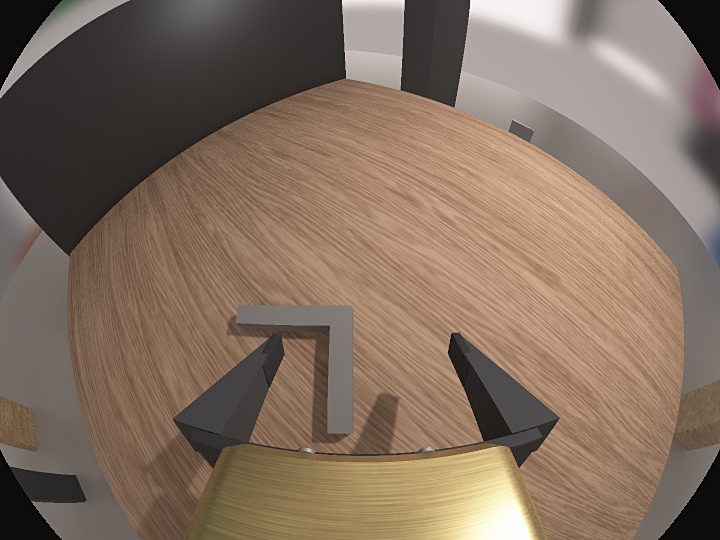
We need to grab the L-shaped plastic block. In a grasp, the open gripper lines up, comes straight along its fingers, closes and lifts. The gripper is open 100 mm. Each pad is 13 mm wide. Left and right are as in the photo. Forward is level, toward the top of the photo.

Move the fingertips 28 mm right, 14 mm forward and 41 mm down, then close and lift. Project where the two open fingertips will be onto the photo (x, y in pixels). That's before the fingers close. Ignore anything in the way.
(337, 341) and (464, 337)

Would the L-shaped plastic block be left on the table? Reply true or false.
true
